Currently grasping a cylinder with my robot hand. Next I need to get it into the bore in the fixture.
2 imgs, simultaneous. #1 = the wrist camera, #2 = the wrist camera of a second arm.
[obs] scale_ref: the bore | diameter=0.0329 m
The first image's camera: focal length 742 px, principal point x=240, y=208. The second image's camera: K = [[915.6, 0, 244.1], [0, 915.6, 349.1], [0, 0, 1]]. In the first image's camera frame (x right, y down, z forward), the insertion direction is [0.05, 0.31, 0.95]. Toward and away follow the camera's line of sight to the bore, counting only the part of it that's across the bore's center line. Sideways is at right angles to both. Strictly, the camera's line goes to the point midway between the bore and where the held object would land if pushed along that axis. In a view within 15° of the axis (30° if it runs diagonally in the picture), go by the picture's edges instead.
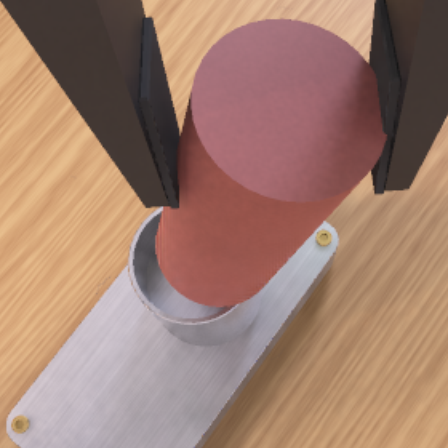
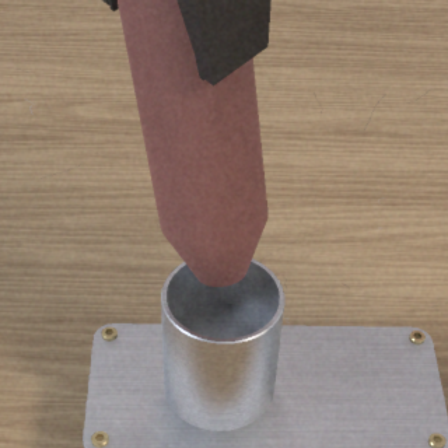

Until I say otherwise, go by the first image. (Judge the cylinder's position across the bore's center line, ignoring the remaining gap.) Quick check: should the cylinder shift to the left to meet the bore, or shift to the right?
It should shift to the left.

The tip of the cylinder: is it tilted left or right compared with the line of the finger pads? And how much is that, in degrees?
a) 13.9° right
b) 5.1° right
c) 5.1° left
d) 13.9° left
d

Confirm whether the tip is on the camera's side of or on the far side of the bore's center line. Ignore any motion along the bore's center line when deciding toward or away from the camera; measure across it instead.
camera's side

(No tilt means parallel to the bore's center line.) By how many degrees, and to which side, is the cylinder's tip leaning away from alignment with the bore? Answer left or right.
12.1 degrees, left

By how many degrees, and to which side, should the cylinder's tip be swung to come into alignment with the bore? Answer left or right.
12.1 degrees, right

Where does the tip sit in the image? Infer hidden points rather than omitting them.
x=207, y=264

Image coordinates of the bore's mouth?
x=192, y=258

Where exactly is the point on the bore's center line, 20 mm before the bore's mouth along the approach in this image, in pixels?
x=183, y=238

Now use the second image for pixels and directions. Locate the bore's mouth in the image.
x=223, y=295

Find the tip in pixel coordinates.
x=221, y=271

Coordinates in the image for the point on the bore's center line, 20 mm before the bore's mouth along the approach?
x=225, y=245

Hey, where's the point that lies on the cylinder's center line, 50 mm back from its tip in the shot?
x=198, y=112

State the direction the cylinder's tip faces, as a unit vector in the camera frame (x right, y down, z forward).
[0.10, 0.75, 0.65]

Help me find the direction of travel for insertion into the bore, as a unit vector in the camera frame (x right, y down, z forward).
[-0.05, 0.63, 0.77]

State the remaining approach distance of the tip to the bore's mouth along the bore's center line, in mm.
4.4 mm

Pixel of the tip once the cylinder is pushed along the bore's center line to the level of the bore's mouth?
x=221, y=282

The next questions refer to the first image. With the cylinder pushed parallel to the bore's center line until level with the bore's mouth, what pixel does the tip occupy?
x=209, y=268

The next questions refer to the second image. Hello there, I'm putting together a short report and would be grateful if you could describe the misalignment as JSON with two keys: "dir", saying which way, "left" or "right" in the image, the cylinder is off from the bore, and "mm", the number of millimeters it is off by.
{"dir": "left", "mm": 0.7}

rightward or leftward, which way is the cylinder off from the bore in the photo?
leftward
